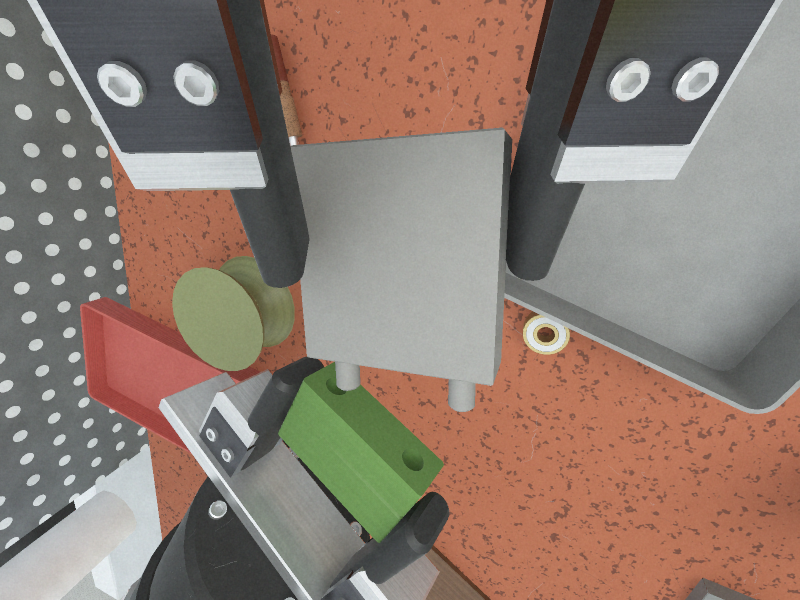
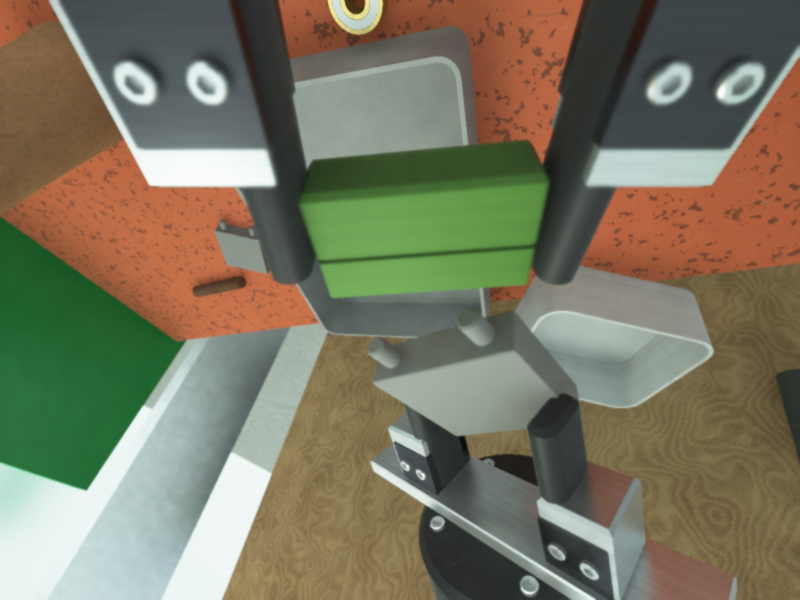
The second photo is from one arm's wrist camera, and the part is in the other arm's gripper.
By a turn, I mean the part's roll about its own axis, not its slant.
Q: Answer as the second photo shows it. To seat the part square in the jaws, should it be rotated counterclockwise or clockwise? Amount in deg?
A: Clockwise, 24°
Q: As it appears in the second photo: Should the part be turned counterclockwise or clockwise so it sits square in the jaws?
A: Clockwise
